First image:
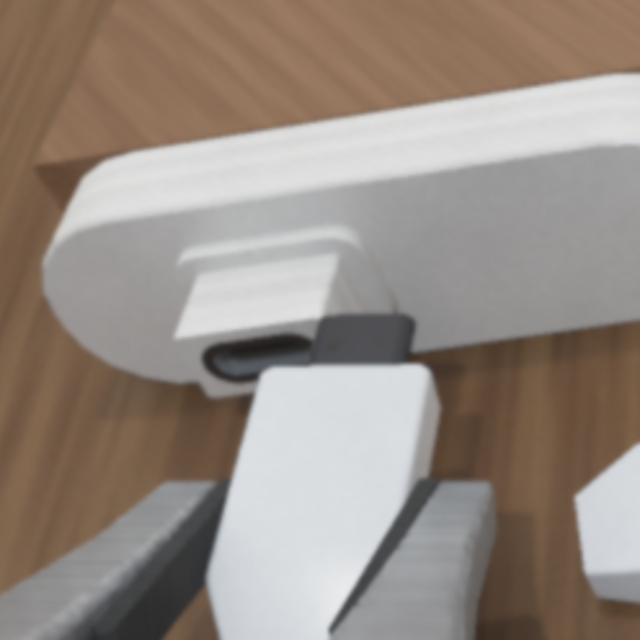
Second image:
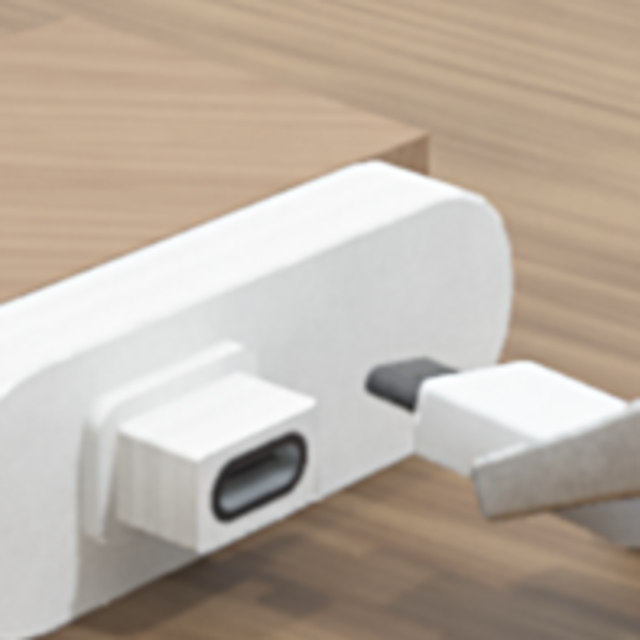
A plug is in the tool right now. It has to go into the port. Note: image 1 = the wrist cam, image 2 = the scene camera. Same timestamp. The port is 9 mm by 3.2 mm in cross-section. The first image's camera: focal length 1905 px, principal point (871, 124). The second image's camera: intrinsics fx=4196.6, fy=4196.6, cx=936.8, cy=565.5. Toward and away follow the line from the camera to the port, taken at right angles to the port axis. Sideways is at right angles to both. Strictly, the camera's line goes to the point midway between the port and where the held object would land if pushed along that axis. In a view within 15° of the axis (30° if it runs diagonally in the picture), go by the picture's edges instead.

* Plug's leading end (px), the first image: (367, 321)
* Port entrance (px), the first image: (263, 358)
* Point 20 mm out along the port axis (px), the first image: (202, 542)
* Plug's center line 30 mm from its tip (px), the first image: (296, 634)
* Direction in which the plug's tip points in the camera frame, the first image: [-0.01, -0.70, 0.72]
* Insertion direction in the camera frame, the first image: [0.00, -0.65, 0.76]
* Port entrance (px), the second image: (259, 476)
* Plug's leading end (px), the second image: (395, 374)
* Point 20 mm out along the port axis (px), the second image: (467, 556)
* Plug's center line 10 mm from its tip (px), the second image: (497, 419)
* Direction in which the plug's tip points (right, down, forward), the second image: [-0.83, -0.36, 0.42]
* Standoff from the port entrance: 2.7 mm
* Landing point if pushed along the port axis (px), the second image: (367, 364)
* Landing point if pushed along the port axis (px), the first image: (374, 298)

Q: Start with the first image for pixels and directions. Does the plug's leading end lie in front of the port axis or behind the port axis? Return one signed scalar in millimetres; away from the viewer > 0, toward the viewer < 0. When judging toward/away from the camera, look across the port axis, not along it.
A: -11.3

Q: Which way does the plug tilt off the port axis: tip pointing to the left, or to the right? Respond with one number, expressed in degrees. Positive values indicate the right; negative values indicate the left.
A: -2

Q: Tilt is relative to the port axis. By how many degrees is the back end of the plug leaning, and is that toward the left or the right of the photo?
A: 2°, toward the right.

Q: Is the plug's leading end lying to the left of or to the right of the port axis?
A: Right

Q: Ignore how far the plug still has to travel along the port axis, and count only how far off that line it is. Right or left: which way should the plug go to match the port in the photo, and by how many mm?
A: Left, 7.5 mm

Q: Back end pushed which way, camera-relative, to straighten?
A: Toward the camera.

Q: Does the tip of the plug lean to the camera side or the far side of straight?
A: It leans to the camera side, by 3°.

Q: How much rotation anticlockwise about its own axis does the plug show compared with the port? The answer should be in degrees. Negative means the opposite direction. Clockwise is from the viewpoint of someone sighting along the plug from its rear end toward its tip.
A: -11

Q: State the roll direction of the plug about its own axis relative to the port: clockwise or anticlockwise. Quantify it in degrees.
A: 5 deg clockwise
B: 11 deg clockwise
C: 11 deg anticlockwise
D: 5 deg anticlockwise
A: B

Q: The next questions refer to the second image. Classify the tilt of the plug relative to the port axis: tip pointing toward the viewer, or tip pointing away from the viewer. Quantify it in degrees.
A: Toward, 2 deg

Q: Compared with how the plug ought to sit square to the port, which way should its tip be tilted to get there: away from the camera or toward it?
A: Away from the camera

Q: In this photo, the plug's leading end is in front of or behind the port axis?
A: Behind

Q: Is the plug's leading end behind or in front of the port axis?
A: Behind
